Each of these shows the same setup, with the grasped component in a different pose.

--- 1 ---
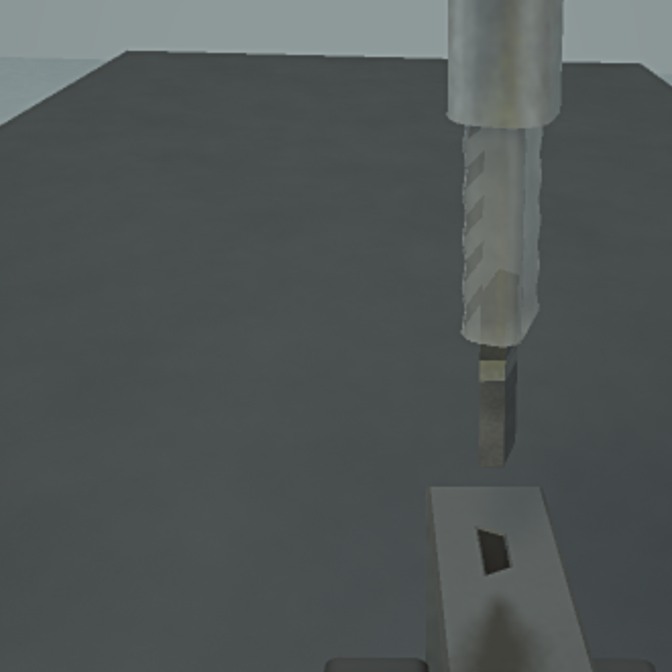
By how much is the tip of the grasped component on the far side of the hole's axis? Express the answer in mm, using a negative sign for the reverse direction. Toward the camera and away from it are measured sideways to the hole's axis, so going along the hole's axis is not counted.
-4
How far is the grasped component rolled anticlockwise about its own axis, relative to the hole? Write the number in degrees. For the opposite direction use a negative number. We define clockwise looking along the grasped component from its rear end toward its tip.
-22.7
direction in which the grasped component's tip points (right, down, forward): [0.02, 0.98, 0.21]
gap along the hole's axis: 11 mm

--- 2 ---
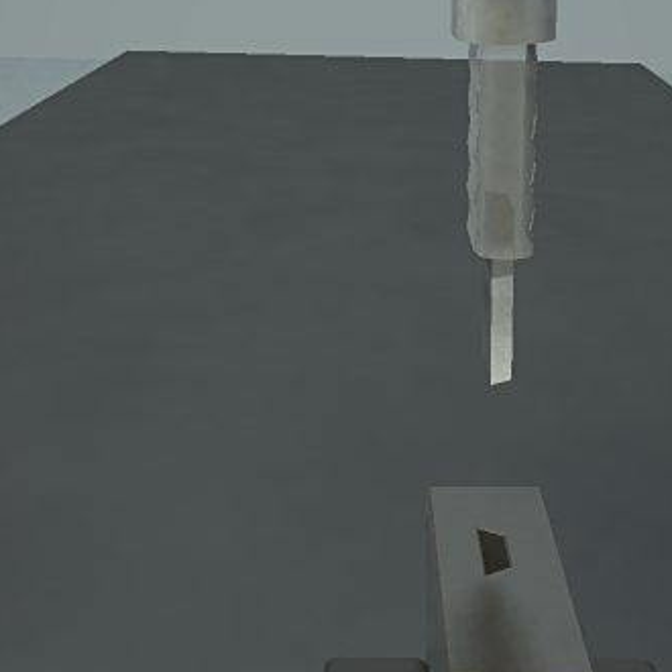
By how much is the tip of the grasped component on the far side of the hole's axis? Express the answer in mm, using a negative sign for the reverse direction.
0
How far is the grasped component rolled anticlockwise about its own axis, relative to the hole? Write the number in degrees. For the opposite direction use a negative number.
0.0
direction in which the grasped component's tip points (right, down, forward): [0.02, 0.98, 0.21]
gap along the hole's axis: 16 mm

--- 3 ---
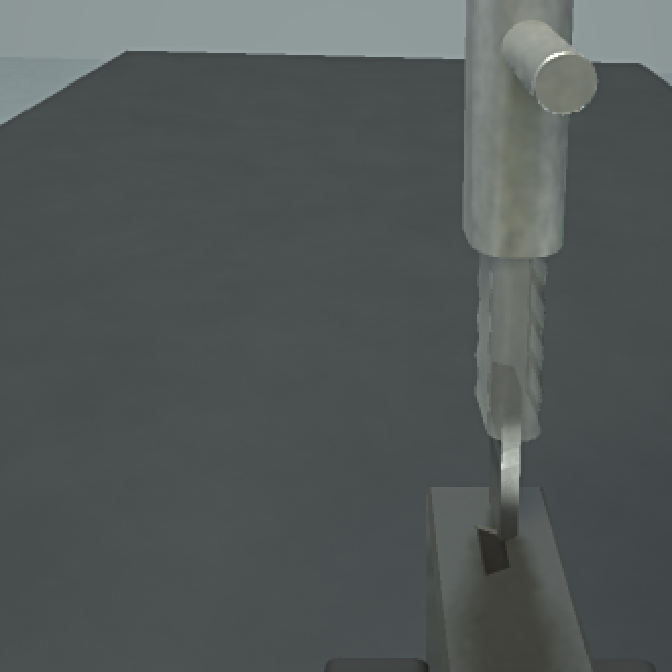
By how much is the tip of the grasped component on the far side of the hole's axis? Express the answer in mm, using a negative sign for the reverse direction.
3
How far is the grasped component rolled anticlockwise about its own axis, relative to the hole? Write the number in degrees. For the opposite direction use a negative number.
3.0
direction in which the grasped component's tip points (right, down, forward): [0.02, 0.96, 0.26]
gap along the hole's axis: 0 mm
